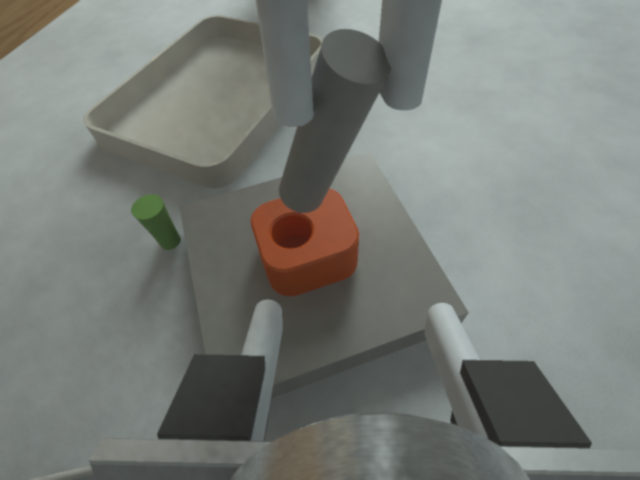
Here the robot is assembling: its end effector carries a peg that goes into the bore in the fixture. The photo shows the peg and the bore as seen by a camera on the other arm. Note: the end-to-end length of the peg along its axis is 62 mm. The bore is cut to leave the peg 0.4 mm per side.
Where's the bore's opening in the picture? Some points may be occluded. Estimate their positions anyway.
(291, 230)
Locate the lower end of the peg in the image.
(301, 192)
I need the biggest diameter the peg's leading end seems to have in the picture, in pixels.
46 px
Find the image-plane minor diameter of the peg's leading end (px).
38 px
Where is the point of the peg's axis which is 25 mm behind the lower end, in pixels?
(317, 152)
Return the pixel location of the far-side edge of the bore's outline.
(288, 214)
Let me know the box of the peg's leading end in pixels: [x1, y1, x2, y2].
[278, 173, 323, 213]
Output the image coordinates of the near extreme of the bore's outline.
(294, 247)
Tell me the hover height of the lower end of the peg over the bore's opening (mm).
27 mm
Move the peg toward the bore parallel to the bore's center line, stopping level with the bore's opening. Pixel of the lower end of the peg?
(307, 234)
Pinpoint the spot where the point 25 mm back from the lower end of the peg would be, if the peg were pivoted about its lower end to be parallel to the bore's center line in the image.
(294, 140)
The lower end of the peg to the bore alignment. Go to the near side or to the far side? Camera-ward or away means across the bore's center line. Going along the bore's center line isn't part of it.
far side
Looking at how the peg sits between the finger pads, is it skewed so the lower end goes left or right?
left
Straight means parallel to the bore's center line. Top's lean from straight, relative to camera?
13° toward the camera.
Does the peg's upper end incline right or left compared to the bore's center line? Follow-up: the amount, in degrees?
right, 16°
